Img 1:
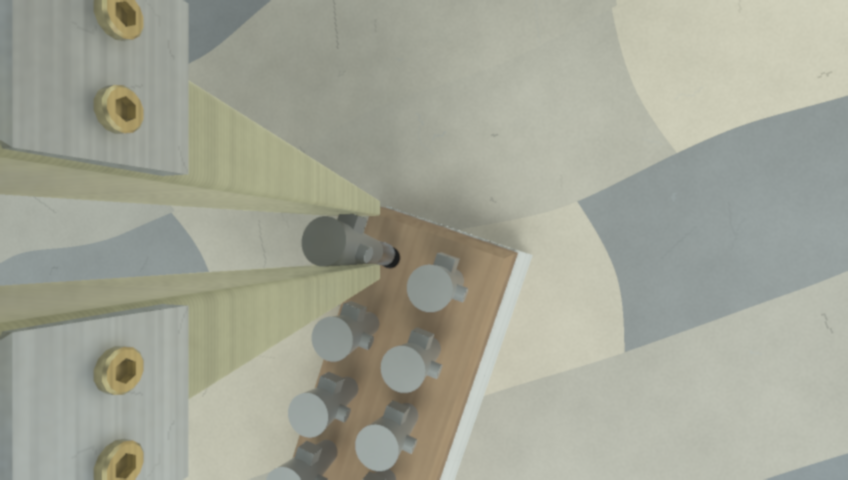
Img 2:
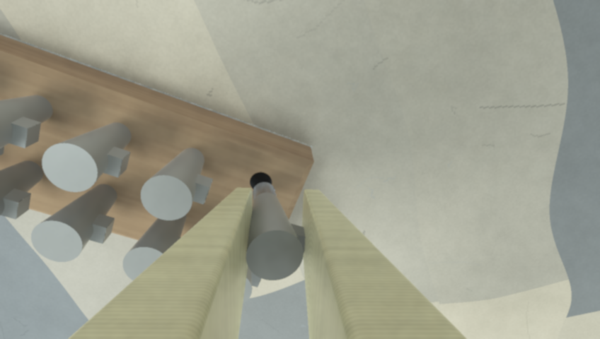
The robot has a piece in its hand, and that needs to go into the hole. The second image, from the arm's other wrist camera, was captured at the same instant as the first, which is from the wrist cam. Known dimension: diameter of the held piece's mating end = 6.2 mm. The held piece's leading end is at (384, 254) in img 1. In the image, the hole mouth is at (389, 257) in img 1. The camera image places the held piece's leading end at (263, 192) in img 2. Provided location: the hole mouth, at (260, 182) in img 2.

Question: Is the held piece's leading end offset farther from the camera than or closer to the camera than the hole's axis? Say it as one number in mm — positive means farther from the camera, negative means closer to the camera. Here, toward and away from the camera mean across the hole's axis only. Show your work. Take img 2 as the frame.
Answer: Img 2: tip at (263, 192), hole at (260, 182)
Img 1: tip at (384, 254), hole at (389, 257)
Let g be the gap along the axis, d the offset away from img 2's camera, and s the offset to the right in img 2
s ≈ 1.2 mm
In img 2 it looks 2.7 mm out along the axis: 0.41 g + 0.91 d - 0.01 s = 2.7
In img 1 it looks 1.4 mm out along the axis: 0.33 g - 0.92 d - 0.19 s = 1.4
Solving: g = 5.9 mm, d = 0.3 mm
Answer: 0.3
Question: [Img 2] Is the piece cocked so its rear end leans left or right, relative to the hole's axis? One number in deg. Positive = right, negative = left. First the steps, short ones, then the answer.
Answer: Tip at (263, 192)
30 mm back along its center line: (273, 247)
If it were straight, that would be at (256, 257)
The difference has a component of 15.6 px right
At about 4.99 px/mm, that's 15.6 / 4.99 = 3.1 mm
Its rear end leans asin(3.1 / 30) = 6° that way, so its tip points left
Answer: 6
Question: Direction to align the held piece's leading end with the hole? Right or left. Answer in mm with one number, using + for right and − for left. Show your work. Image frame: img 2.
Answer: Tip at (263, 192), hole at (260, 182)
Gap along the axis ≈ 5.8 mm
Pushed straight in, it lands at (264, 183)
Its miss has a component of 4.1 px right
Scale that way ≈ 3.45 px/mm
Offset = 4.1 / 3.45 = 1.2 mm
Answer: -1.2
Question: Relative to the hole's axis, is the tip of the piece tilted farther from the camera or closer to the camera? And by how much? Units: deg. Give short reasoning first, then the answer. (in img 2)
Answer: Tip at (263, 192)
30 mm back along its center line: (273, 247)
If it were straight, that would be at (256, 257)
The difference has a component of 10.2 px closer to the camera
At about 4.18 px/mm, that's 10.2 / 4.18 = 2.4 mm
Its rear end leans asin(2.4 / 30) = 5° that way, so its tip points farther from the camera
Answer: 5° farther
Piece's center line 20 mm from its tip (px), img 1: (351, 247)
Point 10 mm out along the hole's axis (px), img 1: (377, 258)
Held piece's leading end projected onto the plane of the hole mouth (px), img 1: (391, 253)
